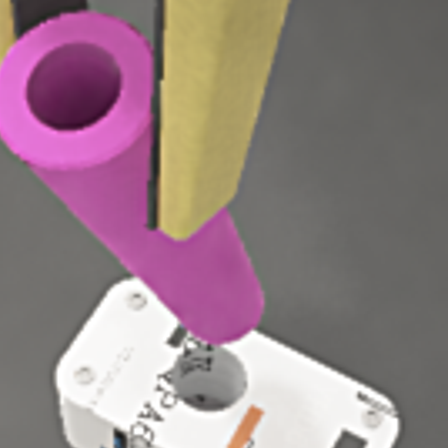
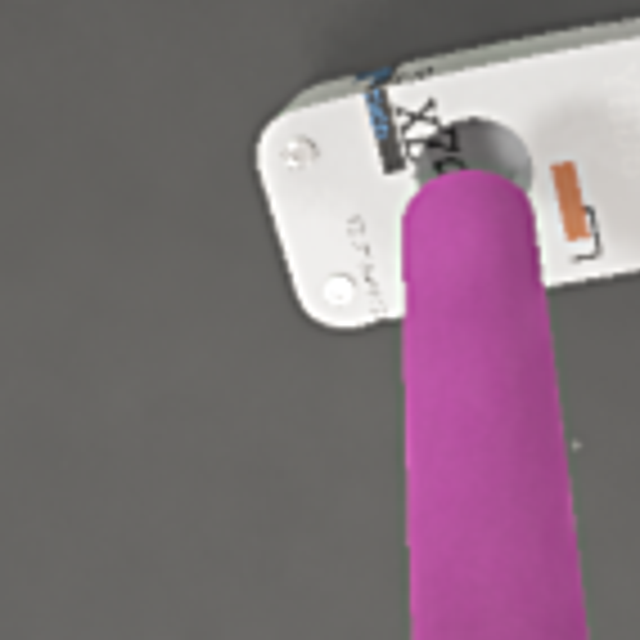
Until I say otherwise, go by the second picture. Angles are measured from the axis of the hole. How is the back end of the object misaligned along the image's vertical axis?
Tilted down
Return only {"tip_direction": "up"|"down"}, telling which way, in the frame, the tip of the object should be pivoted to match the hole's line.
{"tip_direction": "down"}
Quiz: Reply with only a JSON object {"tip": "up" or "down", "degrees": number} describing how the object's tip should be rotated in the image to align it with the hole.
{"tip": "down", "degrees": 24}
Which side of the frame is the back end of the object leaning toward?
Right
